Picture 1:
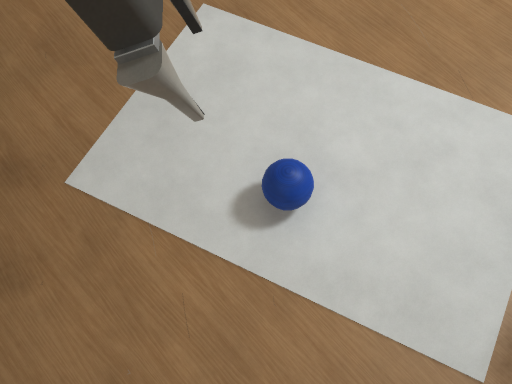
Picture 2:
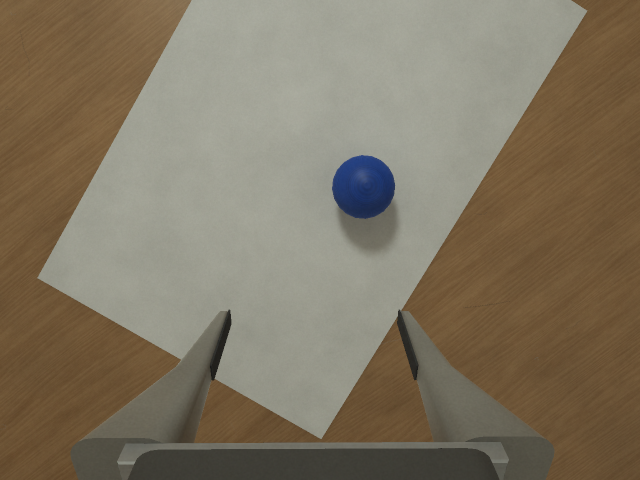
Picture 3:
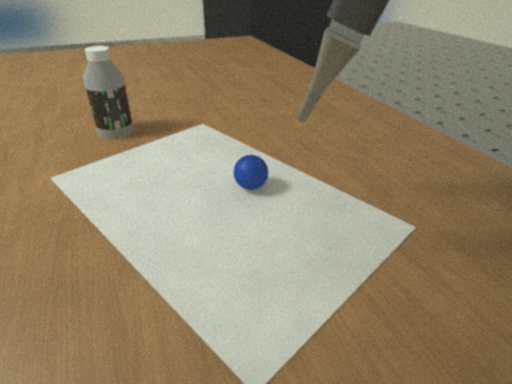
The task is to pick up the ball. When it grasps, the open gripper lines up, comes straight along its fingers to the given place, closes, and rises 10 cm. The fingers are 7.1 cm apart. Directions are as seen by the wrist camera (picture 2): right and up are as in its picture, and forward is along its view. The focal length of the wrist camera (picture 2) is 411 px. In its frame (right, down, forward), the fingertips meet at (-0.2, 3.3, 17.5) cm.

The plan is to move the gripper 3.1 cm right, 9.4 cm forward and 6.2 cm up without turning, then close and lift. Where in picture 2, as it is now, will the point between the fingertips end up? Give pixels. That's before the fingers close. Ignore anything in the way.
(364, 195)

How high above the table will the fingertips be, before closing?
2.4 cm

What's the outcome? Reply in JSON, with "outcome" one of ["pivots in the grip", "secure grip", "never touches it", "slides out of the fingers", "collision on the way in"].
{"outcome": "secure grip"}

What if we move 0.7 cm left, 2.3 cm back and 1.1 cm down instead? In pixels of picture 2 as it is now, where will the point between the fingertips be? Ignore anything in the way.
(295, 358)

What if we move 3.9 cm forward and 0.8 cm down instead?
(315, 318)
